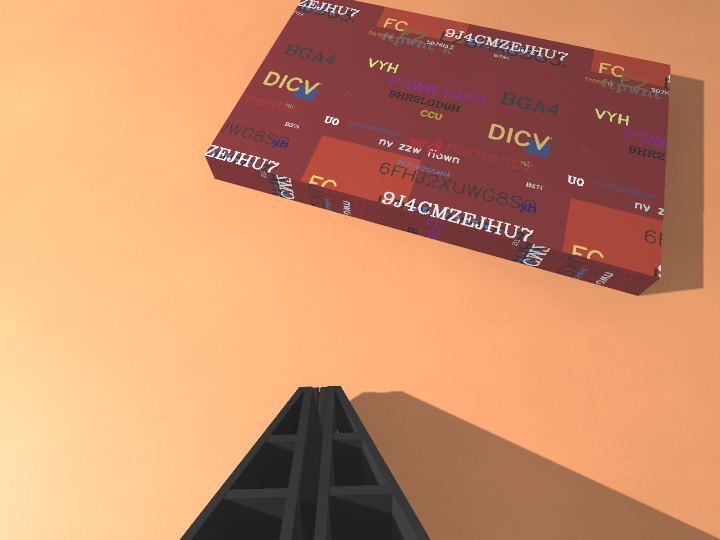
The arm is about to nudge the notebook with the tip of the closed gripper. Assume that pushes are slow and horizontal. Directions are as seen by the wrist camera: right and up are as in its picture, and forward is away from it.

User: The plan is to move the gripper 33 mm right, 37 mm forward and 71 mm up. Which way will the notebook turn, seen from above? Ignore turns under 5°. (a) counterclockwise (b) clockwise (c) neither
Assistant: c

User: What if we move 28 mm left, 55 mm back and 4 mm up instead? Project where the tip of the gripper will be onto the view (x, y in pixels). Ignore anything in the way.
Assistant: (99, 489)
